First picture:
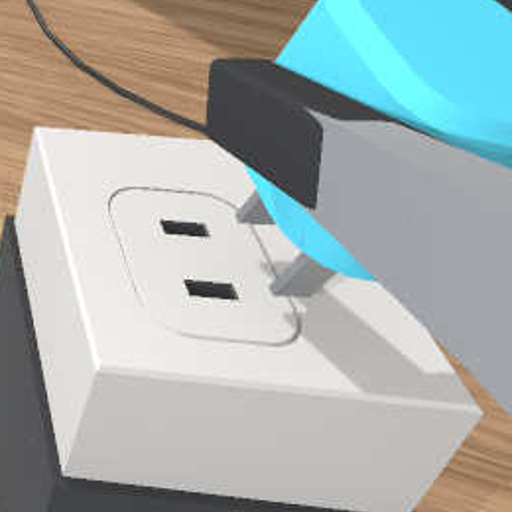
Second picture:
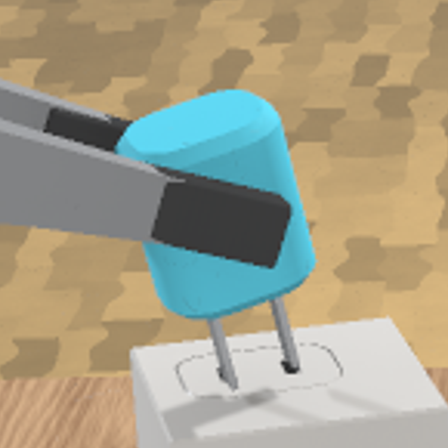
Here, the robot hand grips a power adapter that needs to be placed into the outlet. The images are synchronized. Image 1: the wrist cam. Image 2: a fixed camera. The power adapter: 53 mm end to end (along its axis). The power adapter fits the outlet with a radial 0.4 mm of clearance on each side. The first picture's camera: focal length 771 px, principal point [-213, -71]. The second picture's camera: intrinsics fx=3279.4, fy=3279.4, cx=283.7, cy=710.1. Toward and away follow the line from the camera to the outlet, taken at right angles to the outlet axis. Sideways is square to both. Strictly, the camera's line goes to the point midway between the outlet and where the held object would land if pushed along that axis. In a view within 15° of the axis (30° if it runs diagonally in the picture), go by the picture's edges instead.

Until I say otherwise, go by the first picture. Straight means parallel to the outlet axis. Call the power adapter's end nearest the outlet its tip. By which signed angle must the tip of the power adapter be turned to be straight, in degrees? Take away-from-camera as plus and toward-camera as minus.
-6.4°
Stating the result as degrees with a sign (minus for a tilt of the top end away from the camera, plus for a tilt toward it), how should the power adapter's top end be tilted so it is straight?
-6.4°
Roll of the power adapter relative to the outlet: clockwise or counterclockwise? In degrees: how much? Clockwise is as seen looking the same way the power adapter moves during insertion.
5.9° counterclockwise
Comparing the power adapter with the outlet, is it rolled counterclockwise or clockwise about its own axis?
counterclockwise
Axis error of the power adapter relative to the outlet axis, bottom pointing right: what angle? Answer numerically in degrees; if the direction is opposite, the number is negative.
-10.0
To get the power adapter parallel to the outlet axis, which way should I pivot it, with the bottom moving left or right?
right
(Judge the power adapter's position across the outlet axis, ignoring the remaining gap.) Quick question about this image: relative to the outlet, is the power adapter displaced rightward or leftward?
It's displaced rightward.
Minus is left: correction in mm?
-9.4 mm
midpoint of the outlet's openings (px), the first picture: [197, 257]
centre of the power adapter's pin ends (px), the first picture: [270, 255]
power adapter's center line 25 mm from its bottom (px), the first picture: [347, 171]
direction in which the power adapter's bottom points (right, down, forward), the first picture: [-0.07, 0.77, 0.63]
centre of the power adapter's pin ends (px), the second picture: [261, 373]
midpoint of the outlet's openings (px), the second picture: [258, 370]
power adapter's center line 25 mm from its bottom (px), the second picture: [230, 258]
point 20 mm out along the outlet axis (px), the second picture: [251, 273]
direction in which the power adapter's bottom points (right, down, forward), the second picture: [0.23, 0.82, 0.53]
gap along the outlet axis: 3.3 mm
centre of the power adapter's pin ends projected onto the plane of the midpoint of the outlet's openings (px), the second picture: [263, 389]
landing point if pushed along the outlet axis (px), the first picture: [264, 269]
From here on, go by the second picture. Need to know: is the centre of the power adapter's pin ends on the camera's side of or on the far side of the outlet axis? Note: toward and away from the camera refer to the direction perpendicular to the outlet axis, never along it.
camera's side
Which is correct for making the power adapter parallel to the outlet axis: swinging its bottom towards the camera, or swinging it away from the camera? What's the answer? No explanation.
towards
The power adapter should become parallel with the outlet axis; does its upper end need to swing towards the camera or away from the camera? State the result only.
away
